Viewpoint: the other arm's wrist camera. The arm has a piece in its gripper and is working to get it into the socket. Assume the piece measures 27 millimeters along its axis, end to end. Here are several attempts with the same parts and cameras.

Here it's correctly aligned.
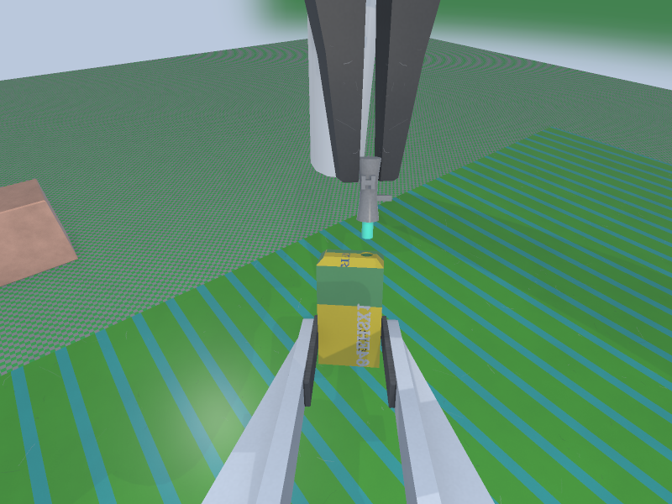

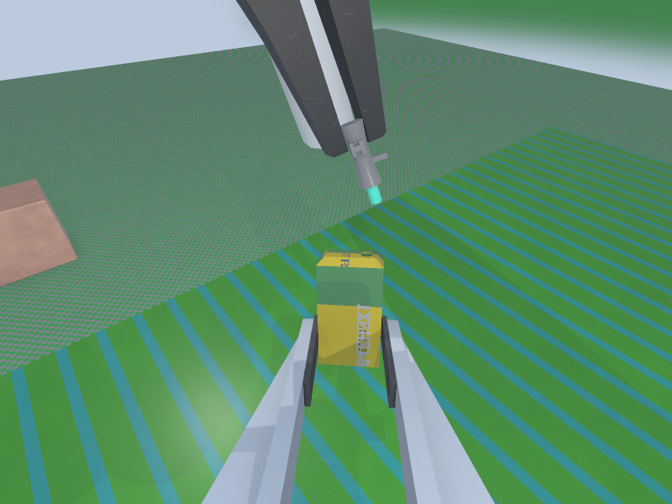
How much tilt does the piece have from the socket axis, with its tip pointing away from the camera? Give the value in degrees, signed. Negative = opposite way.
+7.3
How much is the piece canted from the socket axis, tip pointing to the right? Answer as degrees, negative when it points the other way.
+19.4
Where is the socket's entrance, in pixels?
(366, 254)

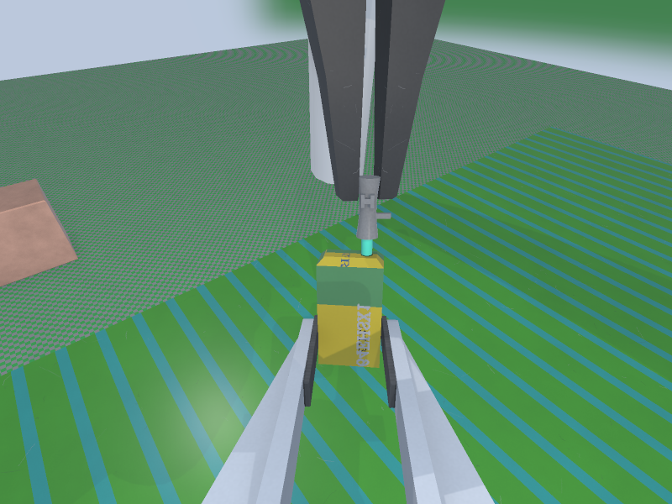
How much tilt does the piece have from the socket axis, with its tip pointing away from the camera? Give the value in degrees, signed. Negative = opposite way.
-0.5
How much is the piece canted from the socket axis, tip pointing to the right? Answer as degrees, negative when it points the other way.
0.0
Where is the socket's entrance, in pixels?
(366, 254)

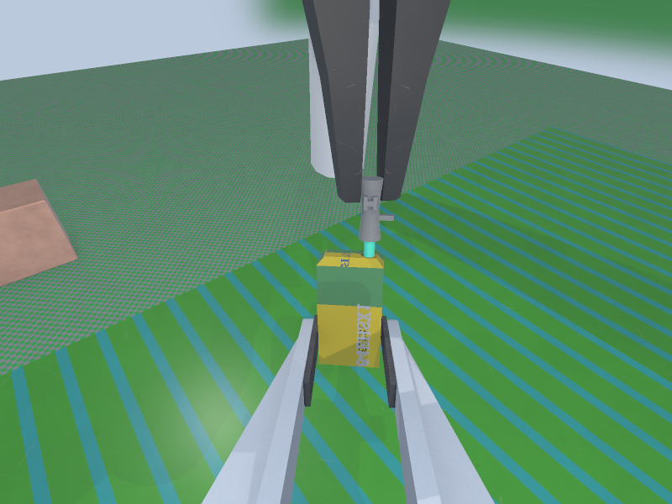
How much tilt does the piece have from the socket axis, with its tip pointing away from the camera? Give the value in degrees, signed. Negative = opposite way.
+1.5
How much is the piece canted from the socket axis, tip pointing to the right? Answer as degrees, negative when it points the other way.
-0.2
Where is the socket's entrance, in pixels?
(366, 254)

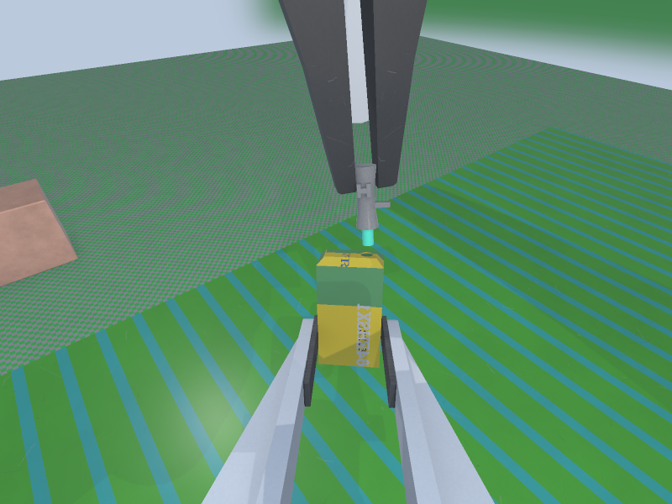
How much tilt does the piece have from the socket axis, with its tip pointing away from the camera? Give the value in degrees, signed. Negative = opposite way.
+1.2
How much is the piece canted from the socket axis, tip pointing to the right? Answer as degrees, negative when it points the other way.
+4.0
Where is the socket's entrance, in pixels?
(366, 254)

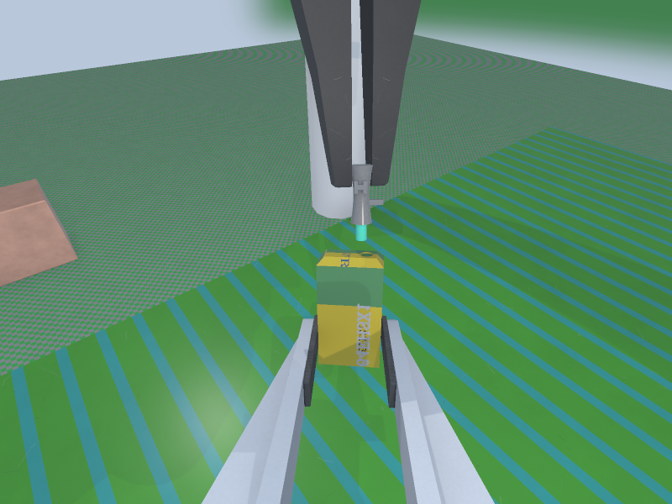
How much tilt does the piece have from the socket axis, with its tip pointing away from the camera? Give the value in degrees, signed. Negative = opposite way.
-3.1
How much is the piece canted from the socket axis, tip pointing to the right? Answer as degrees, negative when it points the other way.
+0.9
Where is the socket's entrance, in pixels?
(366, 254)
